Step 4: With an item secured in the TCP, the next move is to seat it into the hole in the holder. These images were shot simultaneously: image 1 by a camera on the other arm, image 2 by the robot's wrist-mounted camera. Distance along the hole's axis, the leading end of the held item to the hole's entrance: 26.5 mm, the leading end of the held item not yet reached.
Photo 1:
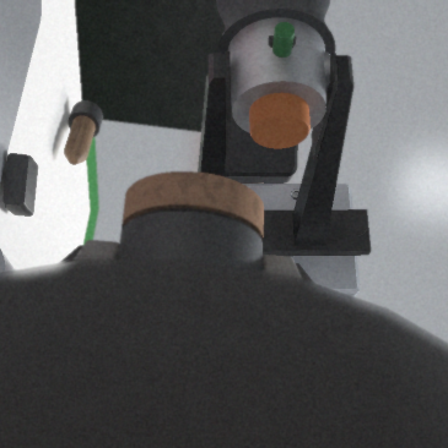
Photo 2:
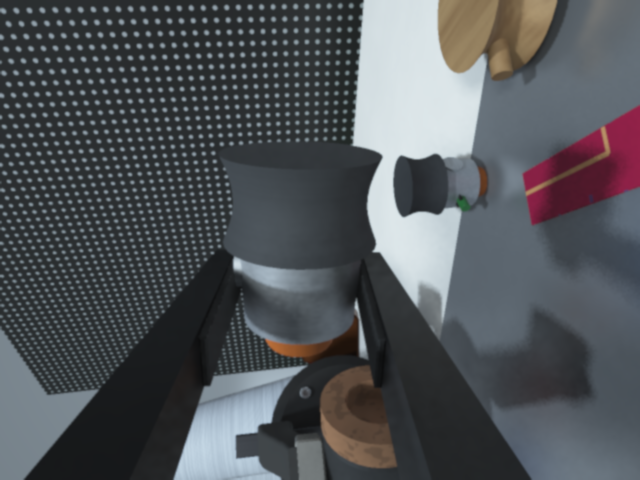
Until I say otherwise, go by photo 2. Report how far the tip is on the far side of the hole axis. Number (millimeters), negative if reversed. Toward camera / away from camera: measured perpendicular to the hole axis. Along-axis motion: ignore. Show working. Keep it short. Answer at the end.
Tip at (299, 338), hole at (377, 400)
Gap along the axis ≈ 26.5 mm
Pushed straight in, it lands at (305, 429)
Its miss has a component of 28.5 px nearer to the camera
Scale that way ≈ 2.79 px/mm
Offset = 28.5 / 2.79 = 10.2 mm
=> -10.2

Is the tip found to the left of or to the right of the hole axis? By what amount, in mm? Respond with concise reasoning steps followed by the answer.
Tip at (299, 338), hole at (377, 400)
Gap along the axis ≈ 26.5 mm
Pushed straight in, it lands at (305, 429)
Its miss has a component of 72.4 px to the left
Scale that way ≈ 3.89 px/mm
Offset = 72.4 / 3.89 = 18.6 mm
=> left, 18.6 mm

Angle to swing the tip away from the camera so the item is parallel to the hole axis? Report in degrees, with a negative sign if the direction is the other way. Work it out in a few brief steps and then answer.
If it were straight, the item would be seen about 57° from end-on
It's seen about 57° from end-on
Its rear end leans 57 - 57 = 0°
=> 0

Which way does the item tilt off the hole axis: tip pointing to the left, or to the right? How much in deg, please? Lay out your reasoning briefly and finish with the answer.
Tip at (299, 338)
30 mm back along its center line: (300, 211)
If it were straight, that would be at (290, 211)
The difference has a component of 10.0 px to the right
At about 4.91 px/mm, that's 10.0 / 4.91 = 2.0 mm
Its rear end leans asin(2.0 / 30) = 4° that way, so its tip points to the left
=> left, 4°

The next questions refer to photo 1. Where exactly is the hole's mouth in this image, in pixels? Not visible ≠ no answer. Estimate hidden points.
(195, 206)

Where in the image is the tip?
(280, 132)

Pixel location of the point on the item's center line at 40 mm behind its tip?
(273, 6)

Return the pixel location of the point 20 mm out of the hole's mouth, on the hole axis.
(201, 128)

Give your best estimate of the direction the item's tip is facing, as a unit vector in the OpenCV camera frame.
[0.03, 0.95, -0.31]

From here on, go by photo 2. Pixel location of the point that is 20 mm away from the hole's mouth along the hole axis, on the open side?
(377, 335)

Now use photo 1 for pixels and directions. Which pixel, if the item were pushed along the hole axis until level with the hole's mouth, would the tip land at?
(277, 228)
